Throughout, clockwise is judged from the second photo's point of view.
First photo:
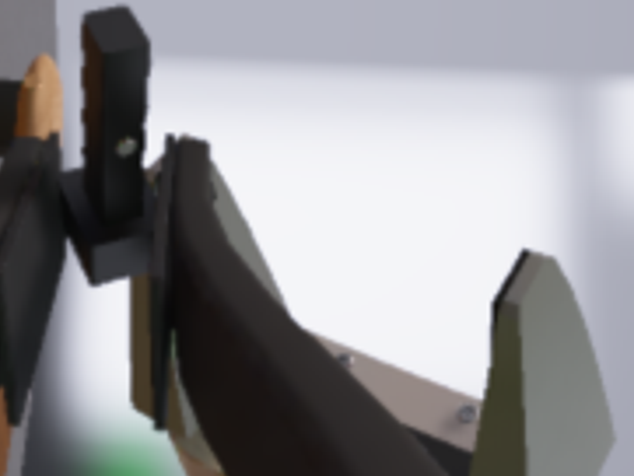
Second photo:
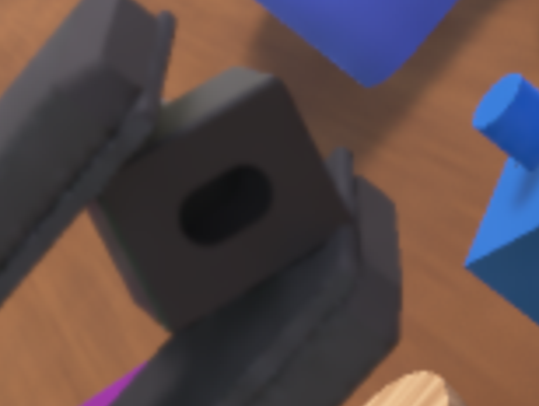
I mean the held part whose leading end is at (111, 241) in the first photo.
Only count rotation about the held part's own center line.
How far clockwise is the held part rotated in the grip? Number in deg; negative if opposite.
+24
